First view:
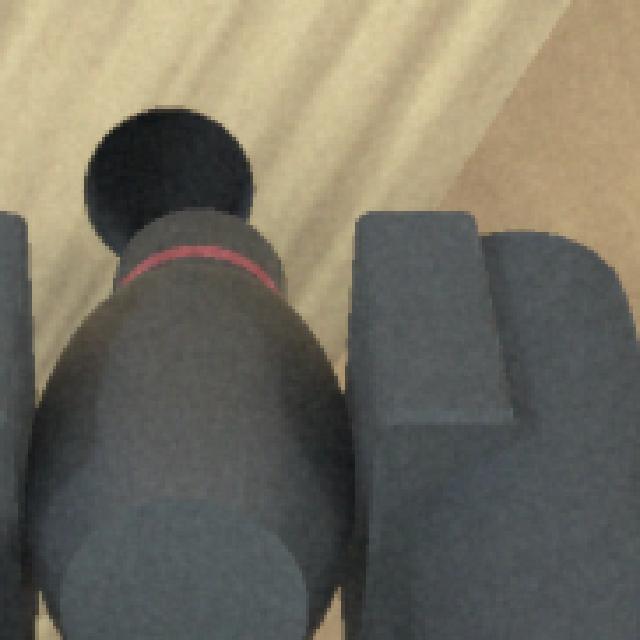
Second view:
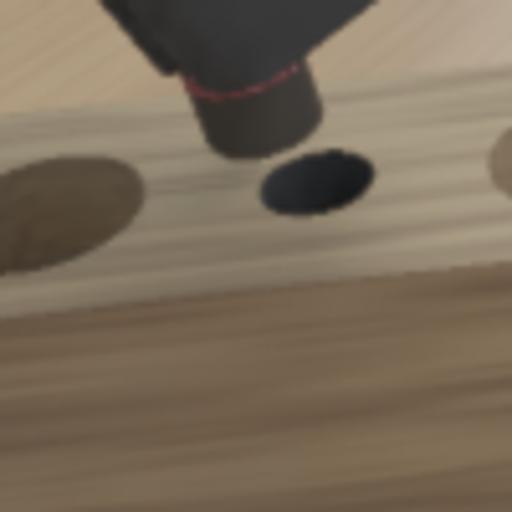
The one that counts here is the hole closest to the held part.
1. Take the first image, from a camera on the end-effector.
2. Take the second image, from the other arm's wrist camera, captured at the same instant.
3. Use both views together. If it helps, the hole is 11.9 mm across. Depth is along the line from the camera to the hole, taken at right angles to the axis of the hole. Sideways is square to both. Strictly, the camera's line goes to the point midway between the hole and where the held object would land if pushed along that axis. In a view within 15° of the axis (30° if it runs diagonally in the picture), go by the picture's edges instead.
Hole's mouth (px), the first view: [168, 191]
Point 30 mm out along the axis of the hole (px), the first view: [170, 321]
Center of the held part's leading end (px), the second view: [267, 128]
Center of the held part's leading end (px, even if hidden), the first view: [199, 287]
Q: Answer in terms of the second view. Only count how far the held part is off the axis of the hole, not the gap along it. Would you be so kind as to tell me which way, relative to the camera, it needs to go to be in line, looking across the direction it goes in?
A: Away from the camera
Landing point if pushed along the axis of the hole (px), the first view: [197, 248]
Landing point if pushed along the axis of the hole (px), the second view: [287, 206]
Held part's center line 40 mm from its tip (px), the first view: [185, 581]
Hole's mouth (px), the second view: [317, 182]
